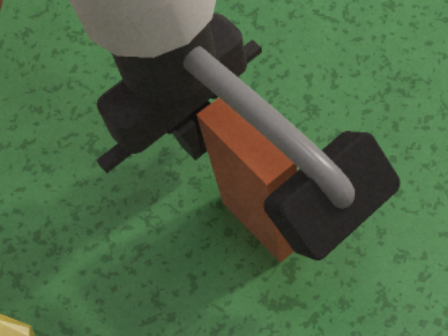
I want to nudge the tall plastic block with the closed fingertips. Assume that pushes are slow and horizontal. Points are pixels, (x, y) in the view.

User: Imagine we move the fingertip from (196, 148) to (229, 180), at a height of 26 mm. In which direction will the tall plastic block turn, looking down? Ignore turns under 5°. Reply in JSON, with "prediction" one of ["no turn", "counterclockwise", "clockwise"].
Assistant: {"prediction": "no turn"}
